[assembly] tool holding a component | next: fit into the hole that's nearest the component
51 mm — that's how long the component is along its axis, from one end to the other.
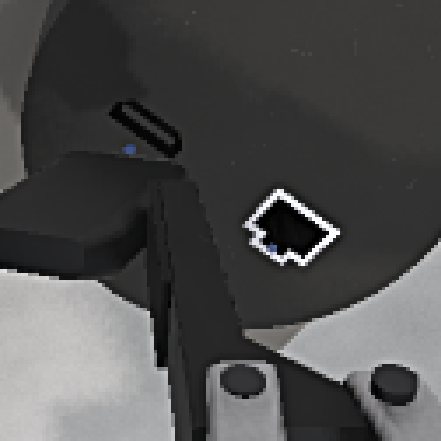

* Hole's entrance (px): [148, 126]
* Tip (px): [140, 168]
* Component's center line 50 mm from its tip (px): [32, 251]
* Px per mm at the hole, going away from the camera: 5.2
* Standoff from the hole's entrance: 13 mm
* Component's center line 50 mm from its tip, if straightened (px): [136, 346]
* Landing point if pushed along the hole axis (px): [140, 134]
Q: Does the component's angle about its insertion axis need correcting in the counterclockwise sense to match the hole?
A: No.
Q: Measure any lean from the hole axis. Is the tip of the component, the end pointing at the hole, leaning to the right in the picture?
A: Yes
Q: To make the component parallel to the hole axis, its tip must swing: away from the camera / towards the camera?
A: Towards
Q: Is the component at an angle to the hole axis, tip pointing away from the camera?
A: Yes
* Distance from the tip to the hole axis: 2 mm
